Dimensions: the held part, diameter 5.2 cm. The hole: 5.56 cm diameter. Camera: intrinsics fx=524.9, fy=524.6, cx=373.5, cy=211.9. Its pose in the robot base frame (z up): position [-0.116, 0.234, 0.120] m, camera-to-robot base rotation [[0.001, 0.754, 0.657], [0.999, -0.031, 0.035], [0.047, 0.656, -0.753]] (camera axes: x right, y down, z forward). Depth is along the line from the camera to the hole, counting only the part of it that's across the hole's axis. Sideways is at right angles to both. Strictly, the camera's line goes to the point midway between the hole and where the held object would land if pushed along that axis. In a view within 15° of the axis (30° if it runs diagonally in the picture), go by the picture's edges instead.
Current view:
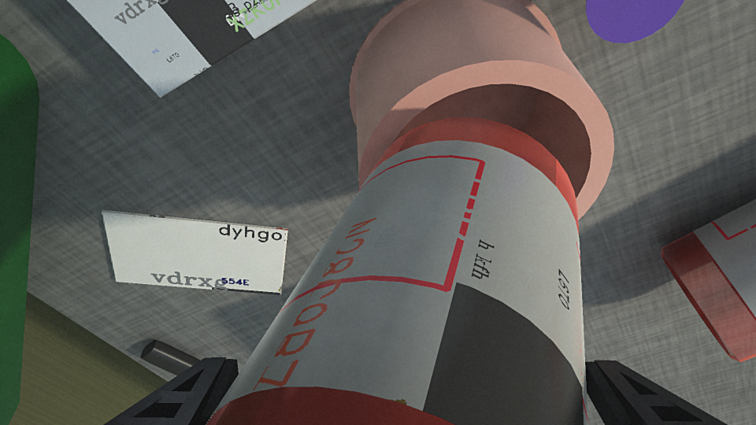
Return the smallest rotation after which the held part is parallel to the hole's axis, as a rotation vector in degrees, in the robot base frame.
[-20, 8, 0]
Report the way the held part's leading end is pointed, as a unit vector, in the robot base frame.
[0.14, 0.33, -0.93]
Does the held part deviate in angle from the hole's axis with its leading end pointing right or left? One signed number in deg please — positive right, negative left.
15
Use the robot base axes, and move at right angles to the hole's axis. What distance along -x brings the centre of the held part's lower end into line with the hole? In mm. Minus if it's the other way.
2.1
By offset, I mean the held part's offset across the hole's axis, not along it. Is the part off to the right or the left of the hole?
It's off to the left.
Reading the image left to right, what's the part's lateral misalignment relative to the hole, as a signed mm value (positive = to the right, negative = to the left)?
-6.6 mm
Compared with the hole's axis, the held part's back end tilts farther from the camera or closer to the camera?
closer
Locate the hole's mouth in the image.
(484, 179)
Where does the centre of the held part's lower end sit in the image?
(467, 211)
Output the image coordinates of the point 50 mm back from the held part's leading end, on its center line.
(426, 356)
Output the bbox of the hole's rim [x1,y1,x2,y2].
[380, 83, 590, 252]
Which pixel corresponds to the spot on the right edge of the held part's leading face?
(566, 195)
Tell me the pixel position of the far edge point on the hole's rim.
(504, 247)
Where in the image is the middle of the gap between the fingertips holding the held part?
(409, 369)
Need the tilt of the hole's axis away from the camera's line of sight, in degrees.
40 deg
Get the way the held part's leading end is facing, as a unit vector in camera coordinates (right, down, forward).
[0.29, -0.51, 0.81]
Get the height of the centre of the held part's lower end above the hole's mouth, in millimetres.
10.5 mm
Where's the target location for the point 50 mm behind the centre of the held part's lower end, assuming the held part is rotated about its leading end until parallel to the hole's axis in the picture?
(517, 391)
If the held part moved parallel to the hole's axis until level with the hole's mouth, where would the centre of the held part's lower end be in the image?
(460, 185)
